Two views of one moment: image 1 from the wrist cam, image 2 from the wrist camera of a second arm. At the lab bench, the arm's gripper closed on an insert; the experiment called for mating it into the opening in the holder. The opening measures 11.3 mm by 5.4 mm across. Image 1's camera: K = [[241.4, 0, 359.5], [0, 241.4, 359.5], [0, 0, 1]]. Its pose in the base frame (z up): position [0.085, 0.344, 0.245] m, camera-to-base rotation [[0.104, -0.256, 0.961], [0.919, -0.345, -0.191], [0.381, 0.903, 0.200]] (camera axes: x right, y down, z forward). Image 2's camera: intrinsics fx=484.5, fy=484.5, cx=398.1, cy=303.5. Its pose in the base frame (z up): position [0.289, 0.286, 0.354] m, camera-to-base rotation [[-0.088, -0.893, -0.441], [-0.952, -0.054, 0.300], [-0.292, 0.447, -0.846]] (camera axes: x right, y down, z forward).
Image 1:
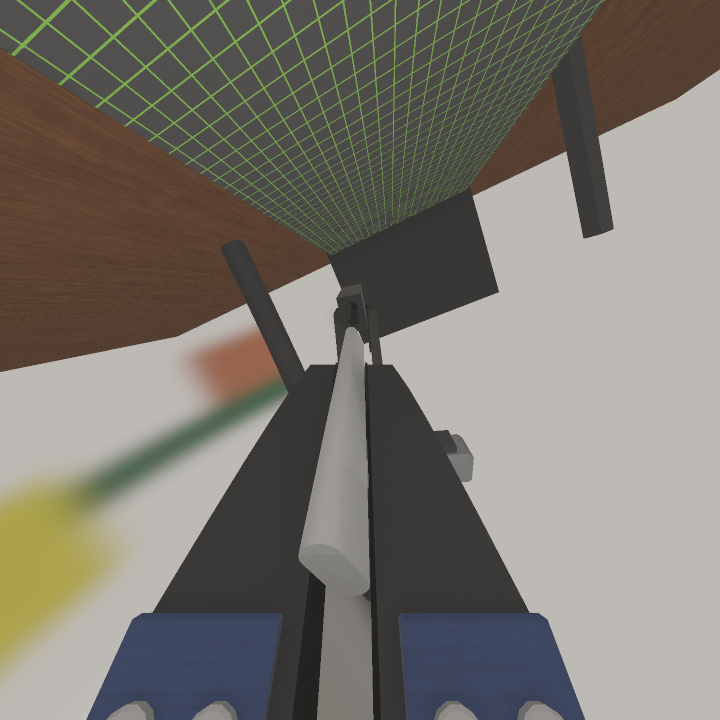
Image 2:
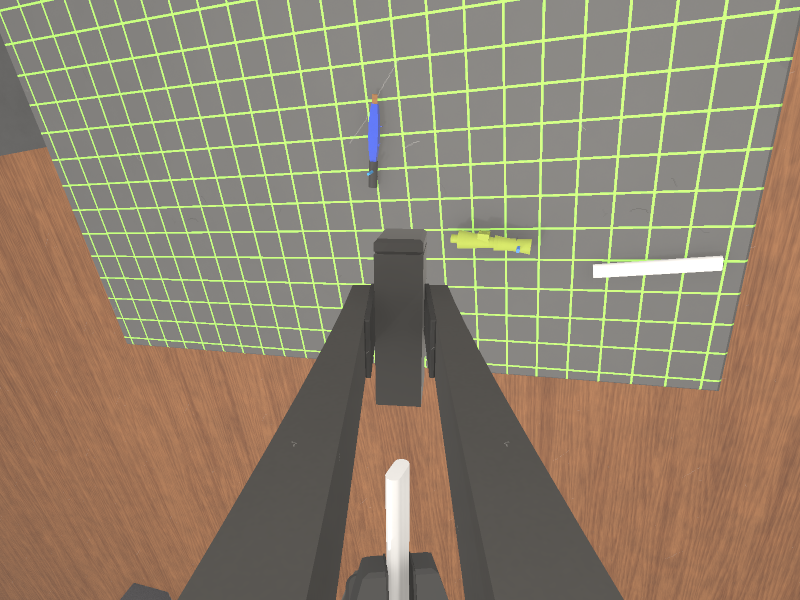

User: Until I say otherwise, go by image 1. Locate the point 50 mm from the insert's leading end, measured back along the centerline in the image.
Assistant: [349, 408]
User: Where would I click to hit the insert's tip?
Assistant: [354, 338]
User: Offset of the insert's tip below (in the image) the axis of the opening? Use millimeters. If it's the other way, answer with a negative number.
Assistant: 5.0
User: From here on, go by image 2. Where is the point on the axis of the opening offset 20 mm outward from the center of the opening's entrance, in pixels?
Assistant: [401, 450]
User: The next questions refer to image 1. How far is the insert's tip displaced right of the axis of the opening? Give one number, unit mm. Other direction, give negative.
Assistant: 1.6
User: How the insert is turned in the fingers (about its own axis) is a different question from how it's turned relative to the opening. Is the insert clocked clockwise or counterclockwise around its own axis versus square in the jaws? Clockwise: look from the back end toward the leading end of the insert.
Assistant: Counterclockwise
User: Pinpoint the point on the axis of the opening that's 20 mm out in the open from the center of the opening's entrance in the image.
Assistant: [351, 324]
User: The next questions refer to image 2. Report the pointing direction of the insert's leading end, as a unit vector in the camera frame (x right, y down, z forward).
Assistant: [0.00, -0.95, -0.30]
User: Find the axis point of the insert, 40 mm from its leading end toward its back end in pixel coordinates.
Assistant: [398, 577]
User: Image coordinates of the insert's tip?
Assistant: [397, 469]
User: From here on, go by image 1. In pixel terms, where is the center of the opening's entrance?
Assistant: [352, 314]
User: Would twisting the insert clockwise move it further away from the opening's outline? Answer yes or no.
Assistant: No
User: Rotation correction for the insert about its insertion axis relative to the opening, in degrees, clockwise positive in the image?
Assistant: +18
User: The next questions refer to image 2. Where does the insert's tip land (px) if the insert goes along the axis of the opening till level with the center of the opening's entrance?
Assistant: [397, 398]
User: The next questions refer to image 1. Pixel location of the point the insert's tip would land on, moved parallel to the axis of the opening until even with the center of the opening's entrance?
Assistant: [355, 324]
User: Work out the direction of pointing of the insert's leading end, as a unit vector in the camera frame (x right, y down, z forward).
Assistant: [0.01, -0.40, 0.92]
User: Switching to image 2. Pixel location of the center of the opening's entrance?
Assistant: [401, 390]
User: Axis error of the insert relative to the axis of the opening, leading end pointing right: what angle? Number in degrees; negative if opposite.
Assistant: 0
